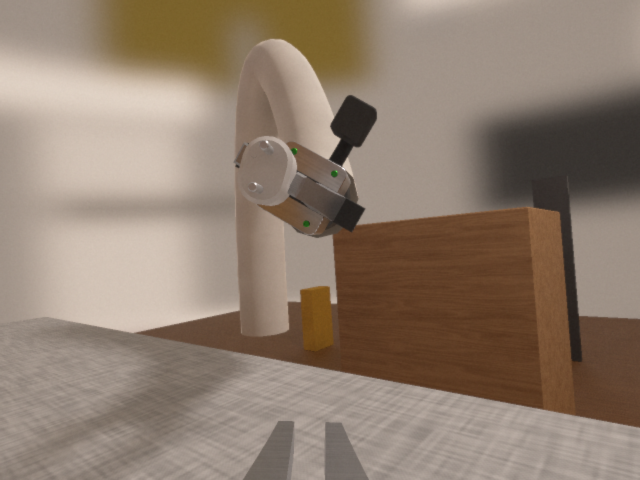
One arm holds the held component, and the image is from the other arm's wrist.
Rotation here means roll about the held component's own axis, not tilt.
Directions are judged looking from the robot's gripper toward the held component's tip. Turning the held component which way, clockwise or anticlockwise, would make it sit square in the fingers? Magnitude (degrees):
14° anticlockwise
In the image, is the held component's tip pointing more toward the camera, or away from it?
Toward
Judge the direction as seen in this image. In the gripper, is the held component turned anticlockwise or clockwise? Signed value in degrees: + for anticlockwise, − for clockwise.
14
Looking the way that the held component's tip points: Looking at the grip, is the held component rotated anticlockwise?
No
